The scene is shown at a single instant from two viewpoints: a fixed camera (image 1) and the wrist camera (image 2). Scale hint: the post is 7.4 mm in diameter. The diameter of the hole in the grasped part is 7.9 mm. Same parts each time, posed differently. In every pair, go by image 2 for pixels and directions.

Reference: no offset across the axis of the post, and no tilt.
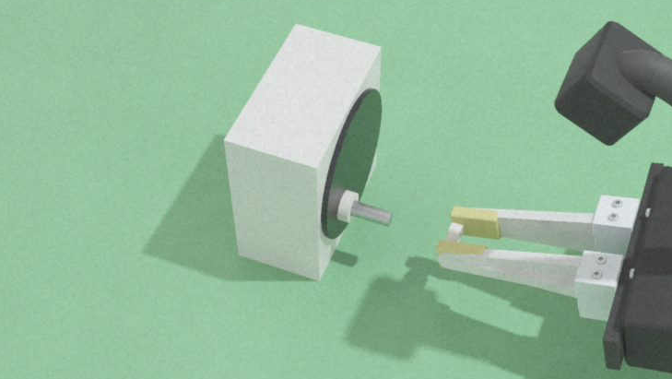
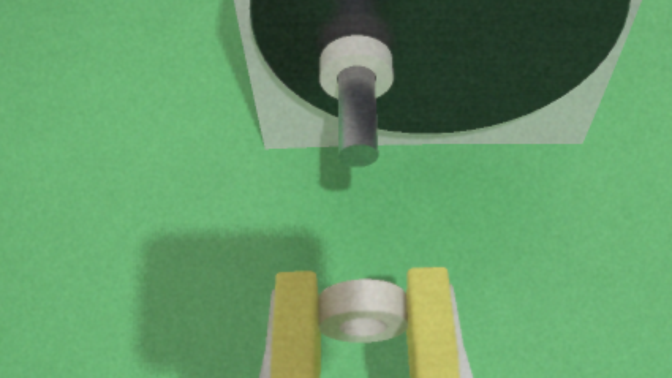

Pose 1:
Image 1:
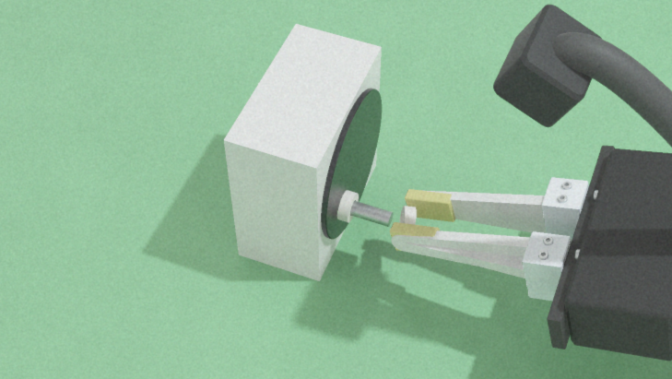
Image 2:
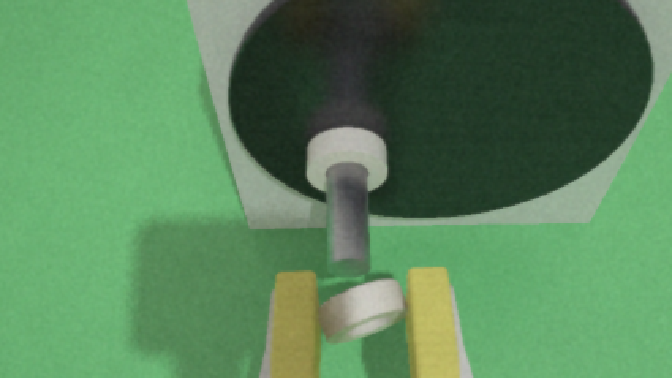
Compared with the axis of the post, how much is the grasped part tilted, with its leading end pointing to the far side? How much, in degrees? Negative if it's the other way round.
-9
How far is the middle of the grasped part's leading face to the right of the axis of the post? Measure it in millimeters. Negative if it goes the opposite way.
+1.3
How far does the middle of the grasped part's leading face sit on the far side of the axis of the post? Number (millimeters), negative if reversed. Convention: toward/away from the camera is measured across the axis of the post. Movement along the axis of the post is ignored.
+0.3
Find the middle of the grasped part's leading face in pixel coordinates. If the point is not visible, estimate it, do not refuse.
(357, 297)
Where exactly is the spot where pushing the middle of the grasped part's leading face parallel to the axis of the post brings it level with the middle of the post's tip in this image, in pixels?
(356, 269)

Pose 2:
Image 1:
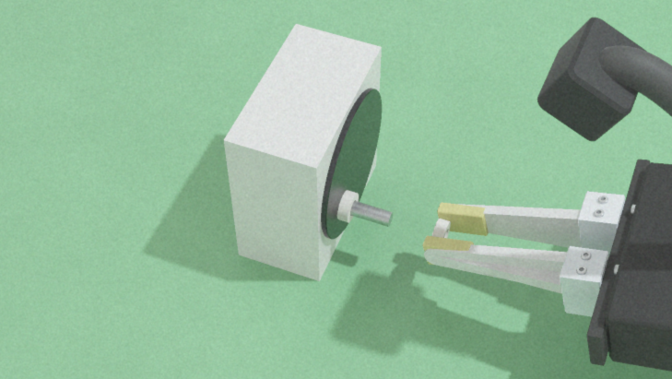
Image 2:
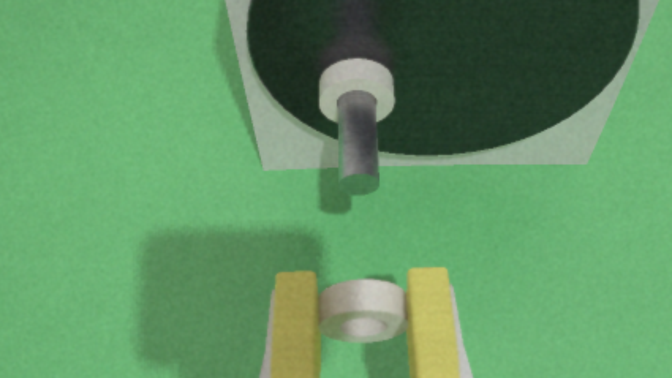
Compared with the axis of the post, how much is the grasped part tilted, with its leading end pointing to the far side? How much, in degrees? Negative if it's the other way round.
0
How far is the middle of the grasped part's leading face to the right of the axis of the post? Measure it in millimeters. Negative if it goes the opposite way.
0.0
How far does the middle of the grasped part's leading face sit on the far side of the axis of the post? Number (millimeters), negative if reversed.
+0.1
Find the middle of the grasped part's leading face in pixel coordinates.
(362, 297)
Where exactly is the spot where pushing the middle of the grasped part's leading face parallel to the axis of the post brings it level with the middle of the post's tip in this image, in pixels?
(359, 185)
